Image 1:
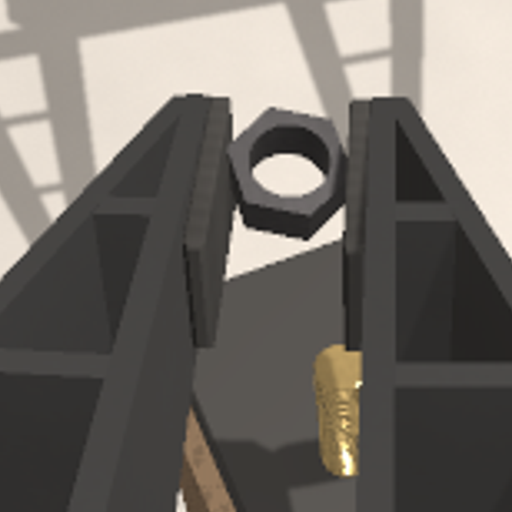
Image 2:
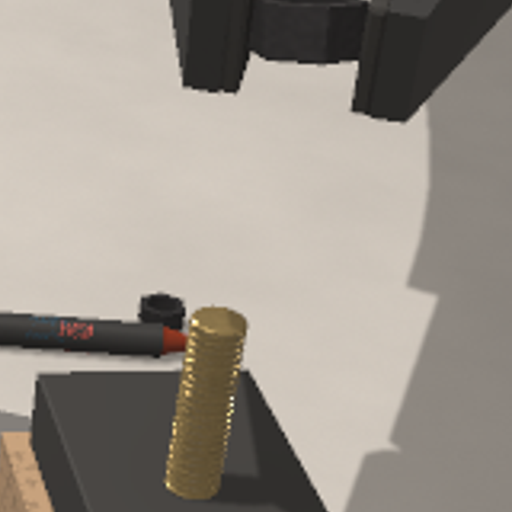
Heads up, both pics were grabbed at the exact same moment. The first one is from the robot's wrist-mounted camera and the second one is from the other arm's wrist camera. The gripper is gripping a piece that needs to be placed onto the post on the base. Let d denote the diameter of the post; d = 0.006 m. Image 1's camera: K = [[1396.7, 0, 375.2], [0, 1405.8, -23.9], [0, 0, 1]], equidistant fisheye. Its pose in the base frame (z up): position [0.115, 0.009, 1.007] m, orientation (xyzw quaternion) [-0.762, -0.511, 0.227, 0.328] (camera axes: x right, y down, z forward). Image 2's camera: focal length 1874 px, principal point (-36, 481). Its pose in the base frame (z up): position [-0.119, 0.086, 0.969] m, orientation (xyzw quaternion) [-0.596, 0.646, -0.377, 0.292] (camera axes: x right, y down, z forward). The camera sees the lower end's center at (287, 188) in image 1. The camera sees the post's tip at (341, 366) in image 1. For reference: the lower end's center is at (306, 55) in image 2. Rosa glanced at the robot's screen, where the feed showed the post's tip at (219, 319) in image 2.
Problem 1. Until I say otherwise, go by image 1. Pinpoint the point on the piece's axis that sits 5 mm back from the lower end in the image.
(289, 160)

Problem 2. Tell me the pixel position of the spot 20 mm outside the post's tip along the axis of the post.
(335, 254)

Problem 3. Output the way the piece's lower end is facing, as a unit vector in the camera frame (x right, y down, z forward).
[-0.10, 0.60, 0.79]

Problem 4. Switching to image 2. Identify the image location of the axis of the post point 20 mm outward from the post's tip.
(250, 133)

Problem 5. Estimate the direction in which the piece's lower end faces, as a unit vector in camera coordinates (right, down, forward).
[-0.01, 0.93, 0.37]

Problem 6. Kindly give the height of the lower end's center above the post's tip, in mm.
28.7 mm

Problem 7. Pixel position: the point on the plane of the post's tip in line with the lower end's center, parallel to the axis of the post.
(257, 330)

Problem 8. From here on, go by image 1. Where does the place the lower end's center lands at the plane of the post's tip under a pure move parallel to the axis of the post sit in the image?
(303, 358)

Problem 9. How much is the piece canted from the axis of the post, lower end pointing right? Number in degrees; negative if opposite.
-5

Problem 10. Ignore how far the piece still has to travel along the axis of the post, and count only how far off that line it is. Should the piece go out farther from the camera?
No

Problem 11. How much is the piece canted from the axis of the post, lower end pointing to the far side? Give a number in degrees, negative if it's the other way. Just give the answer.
11

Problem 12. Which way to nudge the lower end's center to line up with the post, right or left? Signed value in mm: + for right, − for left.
3.9

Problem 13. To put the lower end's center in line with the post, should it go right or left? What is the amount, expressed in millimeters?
Right, 3.9 mm

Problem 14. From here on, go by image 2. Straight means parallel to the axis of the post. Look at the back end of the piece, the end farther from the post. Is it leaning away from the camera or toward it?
Away

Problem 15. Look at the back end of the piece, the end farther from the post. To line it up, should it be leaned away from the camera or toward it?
Toward it
